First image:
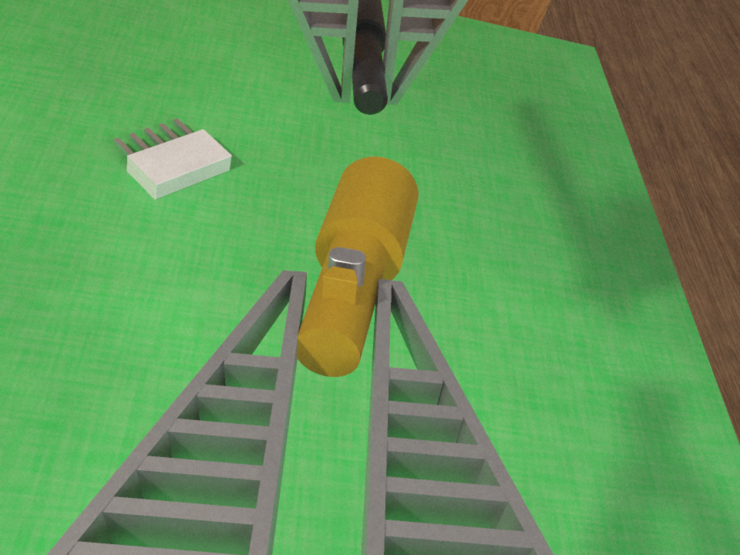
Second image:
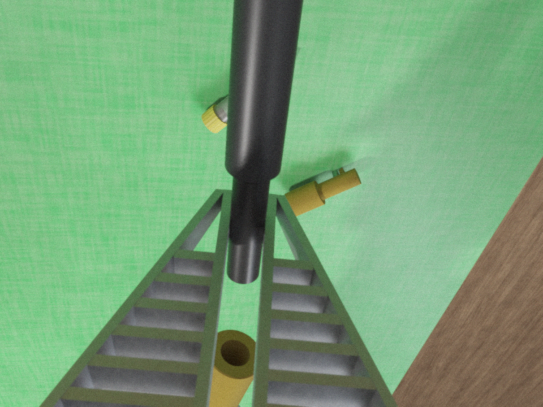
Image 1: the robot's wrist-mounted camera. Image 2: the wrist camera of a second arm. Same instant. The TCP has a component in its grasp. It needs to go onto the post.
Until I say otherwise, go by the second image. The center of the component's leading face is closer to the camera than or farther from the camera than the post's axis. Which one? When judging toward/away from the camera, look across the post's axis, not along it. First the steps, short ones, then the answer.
The second image: leading end at (235, 352), post at (242, 274)
The first image: leading end at (378, 190), post at (370, 101)
Let g be the gap along the axis, d the offset away from the second image's camera, and s the offset to the right in the second image
s ≈ 0.0 mm
In the second image it looks 19.5 mm out along the axis: 0.68 g - 0.74 d = 19.5
In the first image it looks 15.6 mm out along the axis: 0.48 g + 0.87 d + 0.15 s = 15.6
Solving: g = 30.1 mm, d = 1.3 mm
So: Farther
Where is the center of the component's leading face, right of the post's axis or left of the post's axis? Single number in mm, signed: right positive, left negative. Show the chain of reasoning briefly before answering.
Leading end at (235, 352), post at (242, 274)
Gap along the axis ≈ 30.2 mm
Pushed straight on, it lands at (243, 270)
Its miss has a component of 0.1 px right
Scale that way ≈ 4.62 px/mm
Offset = 0.1 / 4.62 = 0.0 mm
So: 0.0
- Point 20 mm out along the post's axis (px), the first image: (376, 153)
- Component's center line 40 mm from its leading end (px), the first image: (329, 346)
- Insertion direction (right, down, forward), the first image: [-0.04, -0.65, 0.76]
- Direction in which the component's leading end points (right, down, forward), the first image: [0.19, -0.63, 0.76]
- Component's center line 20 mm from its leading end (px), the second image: (214, 393)
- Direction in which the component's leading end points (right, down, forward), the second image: [0.32, -0.72, -0.62]
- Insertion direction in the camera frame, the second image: [0.09, -0.76, -0.64]
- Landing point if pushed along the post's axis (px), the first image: (370, 107)
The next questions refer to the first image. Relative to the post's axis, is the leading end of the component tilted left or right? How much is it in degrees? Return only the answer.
Right, 13 deg
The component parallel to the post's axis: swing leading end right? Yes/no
No
